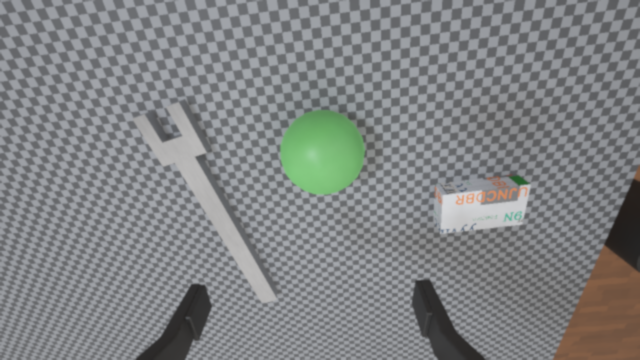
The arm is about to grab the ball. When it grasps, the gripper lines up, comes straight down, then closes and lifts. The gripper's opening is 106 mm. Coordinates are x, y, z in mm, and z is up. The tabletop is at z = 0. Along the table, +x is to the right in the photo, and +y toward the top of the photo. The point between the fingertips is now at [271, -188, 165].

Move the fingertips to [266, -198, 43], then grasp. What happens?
A finger catches its edge, and pushes it aside.

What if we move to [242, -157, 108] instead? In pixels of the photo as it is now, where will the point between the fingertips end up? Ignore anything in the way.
[266, 186]

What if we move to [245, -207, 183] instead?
[256, 350]
